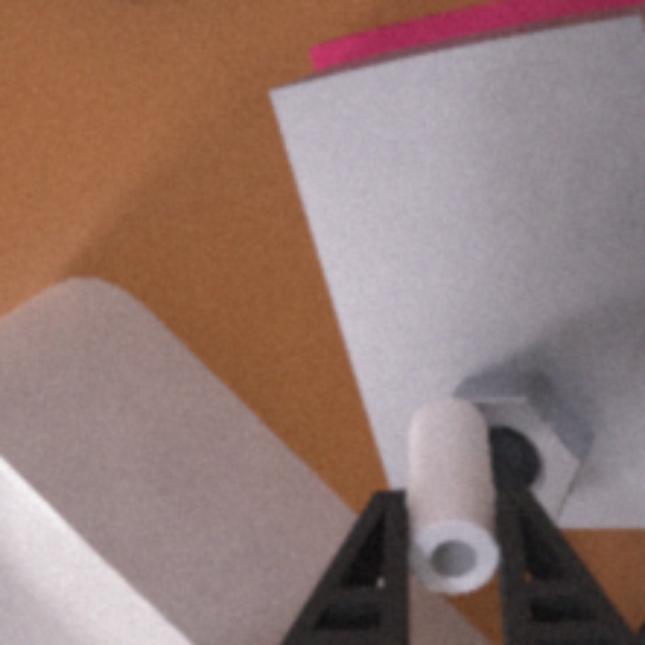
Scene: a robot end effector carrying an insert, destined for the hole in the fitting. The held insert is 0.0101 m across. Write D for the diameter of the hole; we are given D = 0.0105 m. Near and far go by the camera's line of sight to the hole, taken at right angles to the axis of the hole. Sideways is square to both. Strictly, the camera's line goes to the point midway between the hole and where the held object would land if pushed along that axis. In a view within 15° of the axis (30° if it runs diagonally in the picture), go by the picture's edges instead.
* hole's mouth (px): (501, 464)
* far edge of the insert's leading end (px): (432, 460)
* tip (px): (448, 430)
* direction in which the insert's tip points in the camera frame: [-0.01, -0.56, 0.83]
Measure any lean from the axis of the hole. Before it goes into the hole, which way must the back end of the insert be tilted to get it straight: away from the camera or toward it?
The back end must be tilted 11.7° away from the camera.
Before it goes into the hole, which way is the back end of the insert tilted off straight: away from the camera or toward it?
The back end is tilted 11.7° toward the camera.
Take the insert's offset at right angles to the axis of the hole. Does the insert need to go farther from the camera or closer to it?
Farther from the camera, by 1 mm.
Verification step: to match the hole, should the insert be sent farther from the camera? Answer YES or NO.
YES
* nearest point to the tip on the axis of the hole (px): (497, 472)
